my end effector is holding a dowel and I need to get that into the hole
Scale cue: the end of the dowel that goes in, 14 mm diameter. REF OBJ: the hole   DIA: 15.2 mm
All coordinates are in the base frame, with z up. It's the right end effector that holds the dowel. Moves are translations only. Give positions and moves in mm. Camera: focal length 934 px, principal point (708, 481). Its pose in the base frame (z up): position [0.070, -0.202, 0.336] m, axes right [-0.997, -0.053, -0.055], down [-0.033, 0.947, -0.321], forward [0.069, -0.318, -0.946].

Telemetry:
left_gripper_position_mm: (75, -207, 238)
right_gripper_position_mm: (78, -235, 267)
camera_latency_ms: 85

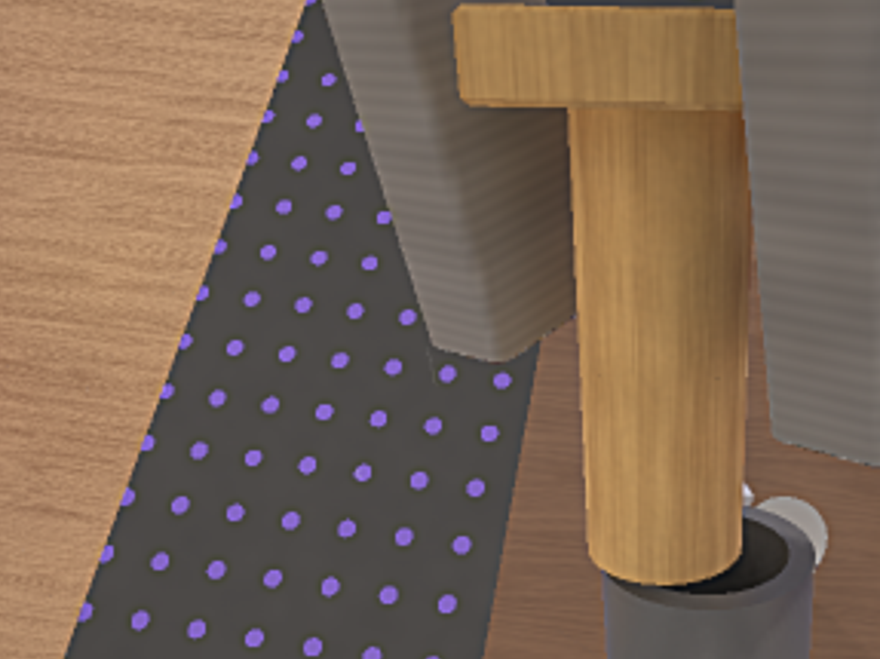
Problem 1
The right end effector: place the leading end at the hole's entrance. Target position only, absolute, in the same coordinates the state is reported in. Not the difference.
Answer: (74, -235, 265)
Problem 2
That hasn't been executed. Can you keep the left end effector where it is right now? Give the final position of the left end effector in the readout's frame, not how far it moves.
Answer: (75, -207, 238)
